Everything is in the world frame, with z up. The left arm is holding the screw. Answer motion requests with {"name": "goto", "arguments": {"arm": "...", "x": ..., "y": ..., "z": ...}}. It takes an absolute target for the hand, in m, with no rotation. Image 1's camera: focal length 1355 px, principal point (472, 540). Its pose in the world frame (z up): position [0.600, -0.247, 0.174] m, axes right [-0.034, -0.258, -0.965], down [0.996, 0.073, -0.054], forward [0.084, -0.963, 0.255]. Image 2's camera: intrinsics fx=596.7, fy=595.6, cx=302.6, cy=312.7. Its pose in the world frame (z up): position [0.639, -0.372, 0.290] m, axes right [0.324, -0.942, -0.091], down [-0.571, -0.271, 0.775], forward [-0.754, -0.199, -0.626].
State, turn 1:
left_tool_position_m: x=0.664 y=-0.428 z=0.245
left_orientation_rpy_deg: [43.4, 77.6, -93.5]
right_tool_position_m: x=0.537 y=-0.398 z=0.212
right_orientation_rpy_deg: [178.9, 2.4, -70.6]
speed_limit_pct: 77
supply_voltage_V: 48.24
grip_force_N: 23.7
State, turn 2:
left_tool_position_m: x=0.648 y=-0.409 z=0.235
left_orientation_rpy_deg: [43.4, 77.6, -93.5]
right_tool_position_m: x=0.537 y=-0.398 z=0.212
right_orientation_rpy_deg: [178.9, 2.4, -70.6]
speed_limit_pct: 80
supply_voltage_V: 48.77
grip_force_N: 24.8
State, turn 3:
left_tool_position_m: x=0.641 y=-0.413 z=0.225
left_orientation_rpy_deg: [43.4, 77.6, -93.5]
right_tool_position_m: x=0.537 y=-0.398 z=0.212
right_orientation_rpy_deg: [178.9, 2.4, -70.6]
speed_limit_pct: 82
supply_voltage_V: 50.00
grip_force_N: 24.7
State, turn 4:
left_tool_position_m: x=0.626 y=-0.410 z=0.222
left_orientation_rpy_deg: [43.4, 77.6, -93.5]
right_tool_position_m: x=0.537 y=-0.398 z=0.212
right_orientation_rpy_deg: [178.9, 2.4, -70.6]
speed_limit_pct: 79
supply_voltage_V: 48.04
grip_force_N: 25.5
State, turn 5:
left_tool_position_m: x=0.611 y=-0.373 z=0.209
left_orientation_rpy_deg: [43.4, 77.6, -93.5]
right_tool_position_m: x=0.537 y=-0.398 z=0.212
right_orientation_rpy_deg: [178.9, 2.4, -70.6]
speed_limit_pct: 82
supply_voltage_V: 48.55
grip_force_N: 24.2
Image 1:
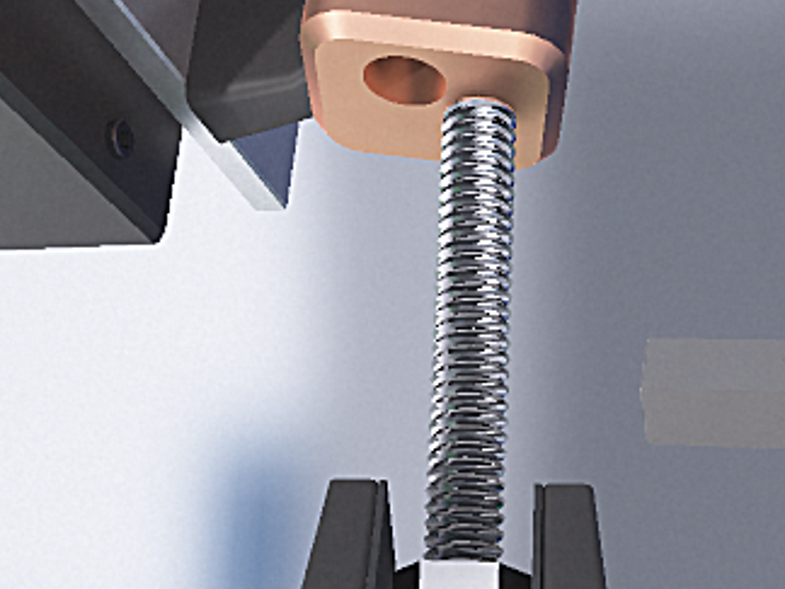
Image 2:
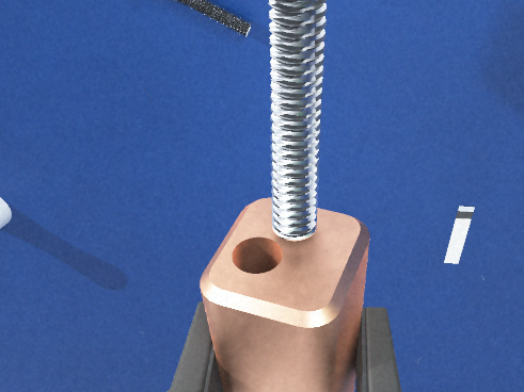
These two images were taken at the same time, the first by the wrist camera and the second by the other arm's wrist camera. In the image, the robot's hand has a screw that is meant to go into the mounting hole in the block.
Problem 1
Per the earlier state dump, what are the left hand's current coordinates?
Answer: x=0.611 y=-0.373 z=0.209
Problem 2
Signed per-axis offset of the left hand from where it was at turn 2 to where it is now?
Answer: x=-0.037 y=0.036 z=-0.026
